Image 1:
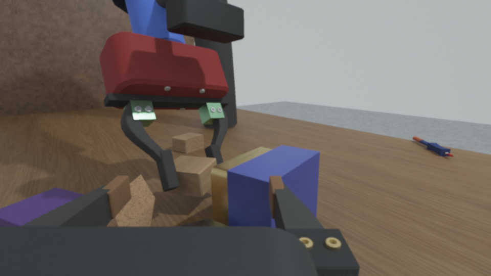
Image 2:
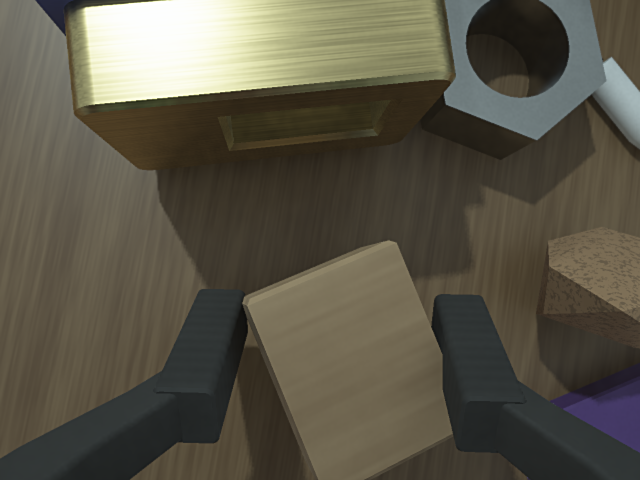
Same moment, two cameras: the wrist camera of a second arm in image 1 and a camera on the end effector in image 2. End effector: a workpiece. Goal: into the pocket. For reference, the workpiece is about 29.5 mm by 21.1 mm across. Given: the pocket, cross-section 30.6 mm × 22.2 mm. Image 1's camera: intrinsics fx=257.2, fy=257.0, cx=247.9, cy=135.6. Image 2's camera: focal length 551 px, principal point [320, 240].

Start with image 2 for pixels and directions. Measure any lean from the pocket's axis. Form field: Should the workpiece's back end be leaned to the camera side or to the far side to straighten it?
The back end should be leaned 4° to the camera side.
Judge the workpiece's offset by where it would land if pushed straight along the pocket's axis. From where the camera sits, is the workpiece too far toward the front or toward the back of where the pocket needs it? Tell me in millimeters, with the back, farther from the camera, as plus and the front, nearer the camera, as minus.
+1 mm
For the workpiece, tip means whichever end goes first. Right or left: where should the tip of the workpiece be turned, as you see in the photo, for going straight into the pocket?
right
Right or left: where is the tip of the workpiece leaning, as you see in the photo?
left
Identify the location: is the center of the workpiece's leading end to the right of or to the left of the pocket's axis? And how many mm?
Left, 3 mm
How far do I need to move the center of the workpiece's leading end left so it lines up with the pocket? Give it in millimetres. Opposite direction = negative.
-3
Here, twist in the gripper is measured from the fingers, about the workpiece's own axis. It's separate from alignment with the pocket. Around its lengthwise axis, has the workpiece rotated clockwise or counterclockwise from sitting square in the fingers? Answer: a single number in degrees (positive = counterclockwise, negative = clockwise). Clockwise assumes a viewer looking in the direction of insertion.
-15
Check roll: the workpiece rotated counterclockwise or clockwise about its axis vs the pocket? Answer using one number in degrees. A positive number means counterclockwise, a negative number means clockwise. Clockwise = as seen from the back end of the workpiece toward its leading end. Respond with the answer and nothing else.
-7
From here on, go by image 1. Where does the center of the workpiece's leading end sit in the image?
[209, 176]
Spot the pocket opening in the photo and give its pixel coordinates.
[233, 184]
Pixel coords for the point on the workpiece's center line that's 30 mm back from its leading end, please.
[179, 173]
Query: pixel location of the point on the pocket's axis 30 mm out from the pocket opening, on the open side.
[205, 175]
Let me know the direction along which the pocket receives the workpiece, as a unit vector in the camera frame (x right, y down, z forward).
[0.80, 0.13, -0.58]
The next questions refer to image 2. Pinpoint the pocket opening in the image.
[307, 127]
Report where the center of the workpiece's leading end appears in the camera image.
[311, 270]
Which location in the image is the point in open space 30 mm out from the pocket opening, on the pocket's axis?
[327, 277]
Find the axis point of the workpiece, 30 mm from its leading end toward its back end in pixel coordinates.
[369, 411]
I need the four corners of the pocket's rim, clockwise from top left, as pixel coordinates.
[225, 118], [395, 101], [373, 134], [234, 149]
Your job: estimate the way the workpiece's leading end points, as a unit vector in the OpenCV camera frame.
[-0.38, -0.93, 0.00]
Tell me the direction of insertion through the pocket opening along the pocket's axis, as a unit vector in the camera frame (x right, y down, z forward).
[-0.13, -0.99, 0.07]
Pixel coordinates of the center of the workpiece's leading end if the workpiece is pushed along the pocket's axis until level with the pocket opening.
[294, 131]
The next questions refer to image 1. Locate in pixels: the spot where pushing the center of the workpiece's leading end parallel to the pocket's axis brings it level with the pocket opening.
[236, 185]
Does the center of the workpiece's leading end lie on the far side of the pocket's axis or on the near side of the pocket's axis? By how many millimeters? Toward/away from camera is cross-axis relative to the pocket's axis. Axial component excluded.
Far side, 3 mm
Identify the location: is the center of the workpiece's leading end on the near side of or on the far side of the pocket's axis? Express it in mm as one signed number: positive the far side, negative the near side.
3
